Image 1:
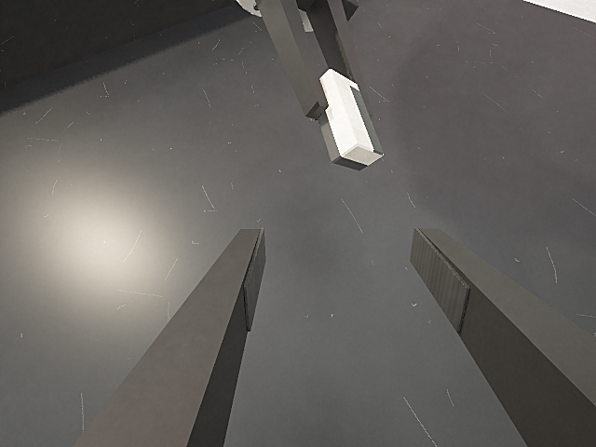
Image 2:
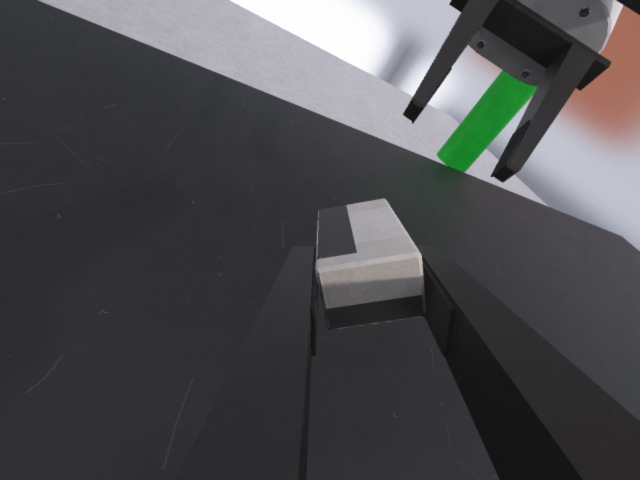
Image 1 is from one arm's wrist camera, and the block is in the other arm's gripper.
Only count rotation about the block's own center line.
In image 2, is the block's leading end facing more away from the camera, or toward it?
Away

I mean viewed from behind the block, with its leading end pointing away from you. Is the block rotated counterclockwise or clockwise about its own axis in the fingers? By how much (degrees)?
10° counterclockwise

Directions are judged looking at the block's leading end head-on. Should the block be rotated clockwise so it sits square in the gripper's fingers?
No

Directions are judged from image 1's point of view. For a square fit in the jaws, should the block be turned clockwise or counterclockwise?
Counterclockwise
